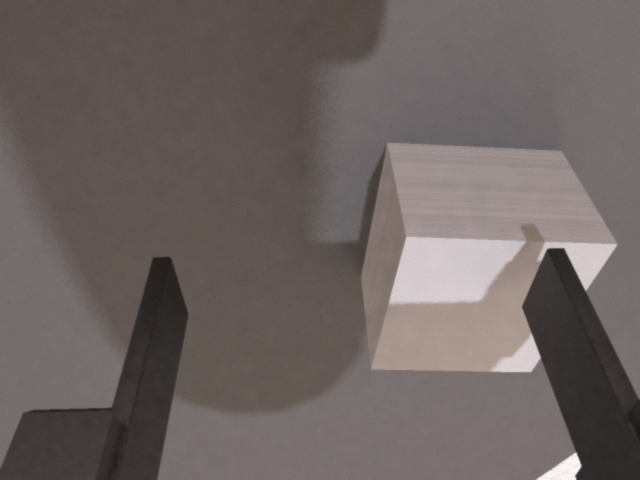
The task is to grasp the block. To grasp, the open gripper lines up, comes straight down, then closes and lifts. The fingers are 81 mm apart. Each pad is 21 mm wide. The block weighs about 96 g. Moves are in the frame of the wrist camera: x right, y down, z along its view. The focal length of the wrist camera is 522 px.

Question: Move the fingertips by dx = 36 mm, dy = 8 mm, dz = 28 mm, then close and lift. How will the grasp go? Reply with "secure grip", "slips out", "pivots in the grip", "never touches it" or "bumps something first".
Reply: secure grip
